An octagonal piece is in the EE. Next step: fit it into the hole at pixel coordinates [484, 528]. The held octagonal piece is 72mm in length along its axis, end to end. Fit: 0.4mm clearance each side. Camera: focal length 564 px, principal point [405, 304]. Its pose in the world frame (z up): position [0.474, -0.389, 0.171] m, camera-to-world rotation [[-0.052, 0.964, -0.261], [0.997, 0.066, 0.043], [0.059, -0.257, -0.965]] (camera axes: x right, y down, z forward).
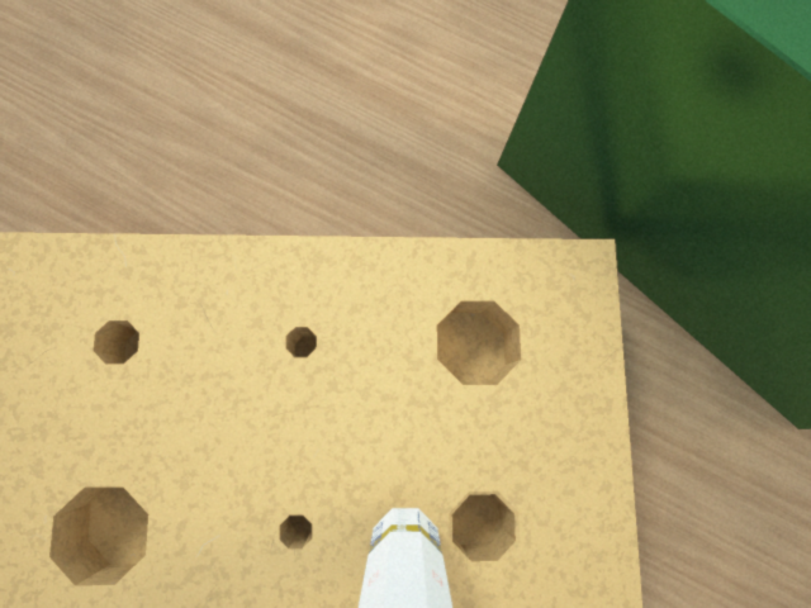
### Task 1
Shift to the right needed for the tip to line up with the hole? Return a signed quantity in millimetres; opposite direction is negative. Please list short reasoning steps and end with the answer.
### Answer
Tip at [405, 541], hole at [484, 528]
Gap along the axis ≈ 5.8 mm
Pushed straight in, it lands at [404, 535]
Its miss has a component of 80.5 px to the left
Scale that way ≈ 4.2 px/mm
Offset = 80.5 / 4.2 = 19.2 mm
=> 19.2

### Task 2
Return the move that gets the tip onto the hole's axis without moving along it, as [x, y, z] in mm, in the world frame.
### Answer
[-2.6, 19.0, 0.1]

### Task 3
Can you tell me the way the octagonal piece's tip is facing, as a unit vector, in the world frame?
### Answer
[-0.16, 0.05, -0.99]

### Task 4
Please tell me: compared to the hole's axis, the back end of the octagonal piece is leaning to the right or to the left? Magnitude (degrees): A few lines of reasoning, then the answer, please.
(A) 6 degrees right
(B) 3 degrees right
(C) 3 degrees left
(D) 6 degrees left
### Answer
Tip at [405, 541]
30 mm back along its center line: [405, 597]
If it were straight, that would be at [415, 581]
The difference has a component of 10.2 px to the left
At about 5.78 px/mm, that's 10.2 / 5.78 = 1.8 mm
Its back end leans asin(1.8 / 30) = 3° that way, so its tip points to the right
=> C

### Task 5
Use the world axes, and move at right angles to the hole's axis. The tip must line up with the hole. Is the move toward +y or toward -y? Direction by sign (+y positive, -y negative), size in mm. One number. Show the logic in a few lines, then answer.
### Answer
Move to the right ≈ 19.2 mm, along [-0.06, 1.00, 0.00]
Move toward the bottom of the picture ≈ -1.5 mm, along [1.00, 0.06, -0.08]
y: 19.2 × 1.0 + -1.5 × 0.06 = 19.1 mm
=> 19.1

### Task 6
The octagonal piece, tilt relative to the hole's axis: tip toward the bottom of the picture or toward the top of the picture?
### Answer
Up

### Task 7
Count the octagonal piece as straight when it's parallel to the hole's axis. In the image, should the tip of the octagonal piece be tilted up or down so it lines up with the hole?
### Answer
down

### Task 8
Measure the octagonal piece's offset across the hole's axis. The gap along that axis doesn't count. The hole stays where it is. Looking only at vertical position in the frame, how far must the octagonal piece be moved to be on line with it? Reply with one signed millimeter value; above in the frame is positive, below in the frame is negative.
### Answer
+1.5 mm

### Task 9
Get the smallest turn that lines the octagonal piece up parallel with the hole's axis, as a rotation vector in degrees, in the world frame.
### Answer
[-3, -5, 0]

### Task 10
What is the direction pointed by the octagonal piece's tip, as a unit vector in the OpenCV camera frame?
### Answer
[0.00, 0.10, 1.00]

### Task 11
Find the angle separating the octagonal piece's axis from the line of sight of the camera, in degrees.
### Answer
17 degrees

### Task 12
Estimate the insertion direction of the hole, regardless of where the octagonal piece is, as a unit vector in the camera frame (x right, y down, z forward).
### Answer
[-0.06, 0.18, 0.98]

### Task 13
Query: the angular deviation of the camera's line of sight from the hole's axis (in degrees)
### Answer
16 degrees
